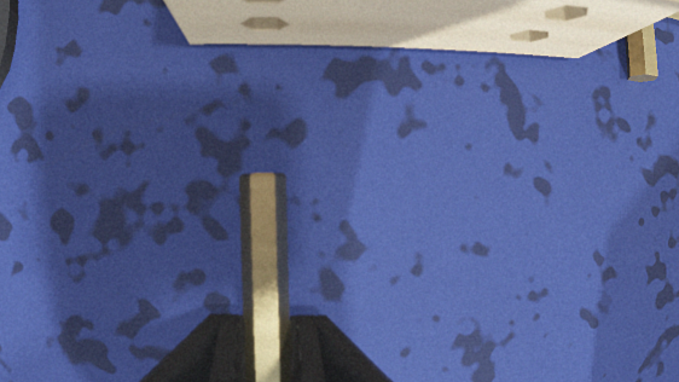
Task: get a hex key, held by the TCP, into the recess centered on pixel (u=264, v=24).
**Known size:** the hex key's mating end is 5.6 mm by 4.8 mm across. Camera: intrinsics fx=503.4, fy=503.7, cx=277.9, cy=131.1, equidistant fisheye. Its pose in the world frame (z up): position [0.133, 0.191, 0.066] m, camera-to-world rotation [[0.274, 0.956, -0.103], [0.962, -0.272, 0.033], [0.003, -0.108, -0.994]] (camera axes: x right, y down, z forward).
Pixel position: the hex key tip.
(262, 173)
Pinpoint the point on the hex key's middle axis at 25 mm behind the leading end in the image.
(268, 375)
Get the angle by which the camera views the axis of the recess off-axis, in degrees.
72°
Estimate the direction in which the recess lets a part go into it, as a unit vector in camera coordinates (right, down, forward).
[0.01, -0.99, 0.11]
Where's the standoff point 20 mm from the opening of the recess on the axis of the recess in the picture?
(262, 199)
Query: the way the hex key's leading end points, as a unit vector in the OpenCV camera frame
[-0.02, -0.99, 0.11]
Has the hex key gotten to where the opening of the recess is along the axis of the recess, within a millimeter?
no
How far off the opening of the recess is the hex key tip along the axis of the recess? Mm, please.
17.0 mm
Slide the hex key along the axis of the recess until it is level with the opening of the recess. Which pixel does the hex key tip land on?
(264, 34)
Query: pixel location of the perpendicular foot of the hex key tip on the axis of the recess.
(262, 172)
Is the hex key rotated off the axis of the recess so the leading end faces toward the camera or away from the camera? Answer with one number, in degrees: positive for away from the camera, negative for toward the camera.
0
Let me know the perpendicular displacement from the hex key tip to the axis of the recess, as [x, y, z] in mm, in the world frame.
[0.0, 0.1, 4.0]
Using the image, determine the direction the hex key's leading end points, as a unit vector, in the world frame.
[-0.97, 0.25, 0.00]
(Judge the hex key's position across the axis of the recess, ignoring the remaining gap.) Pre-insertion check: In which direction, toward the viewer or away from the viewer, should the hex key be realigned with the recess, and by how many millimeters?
Toward the viewer, 4.0 mm
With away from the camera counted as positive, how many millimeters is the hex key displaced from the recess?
4.0 mm
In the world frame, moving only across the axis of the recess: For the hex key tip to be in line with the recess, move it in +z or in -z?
+z
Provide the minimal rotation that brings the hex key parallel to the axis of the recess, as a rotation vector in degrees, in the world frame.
[0, 0, -2]
